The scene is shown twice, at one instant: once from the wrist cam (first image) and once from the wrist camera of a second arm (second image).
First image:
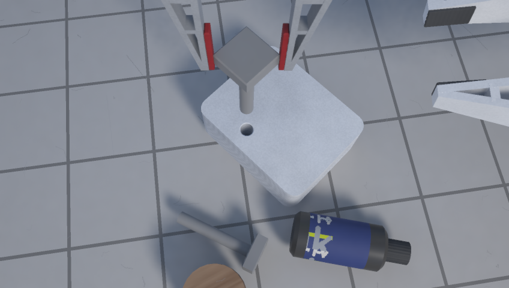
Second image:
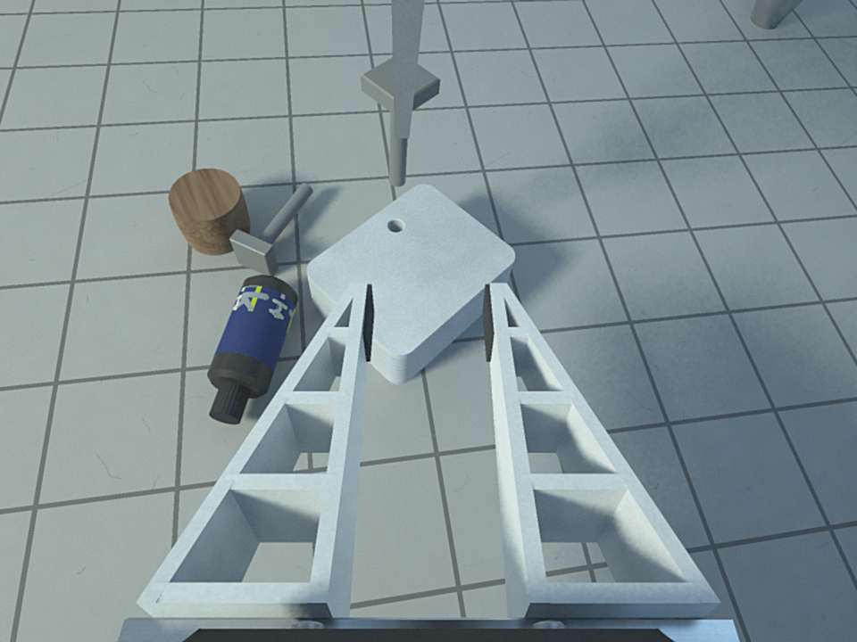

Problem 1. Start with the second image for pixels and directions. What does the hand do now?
It's lined up and straight, so push it straight in.
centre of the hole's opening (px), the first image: [246, 129]
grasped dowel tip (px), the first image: [246, 107]
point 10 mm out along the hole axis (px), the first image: [246, 121]
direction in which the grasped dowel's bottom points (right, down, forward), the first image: [-0.02, 0.34, 0.94]
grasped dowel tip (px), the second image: [397, 180]
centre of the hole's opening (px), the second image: [395, 225]
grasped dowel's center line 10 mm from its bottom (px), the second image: [397, 160]
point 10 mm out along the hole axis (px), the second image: [396, 209]
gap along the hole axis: 2.6 cm
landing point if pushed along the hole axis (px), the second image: [395, 225]
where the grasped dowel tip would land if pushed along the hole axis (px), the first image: [246, 129]
